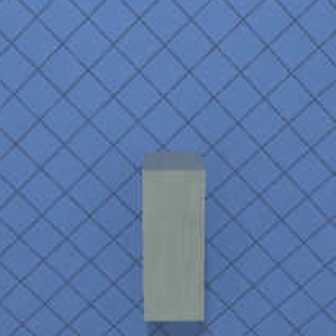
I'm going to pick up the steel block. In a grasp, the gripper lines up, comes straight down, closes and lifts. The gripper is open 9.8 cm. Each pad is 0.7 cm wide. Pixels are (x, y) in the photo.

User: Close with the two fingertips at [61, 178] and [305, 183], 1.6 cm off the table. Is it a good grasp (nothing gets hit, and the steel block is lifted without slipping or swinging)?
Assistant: Yes
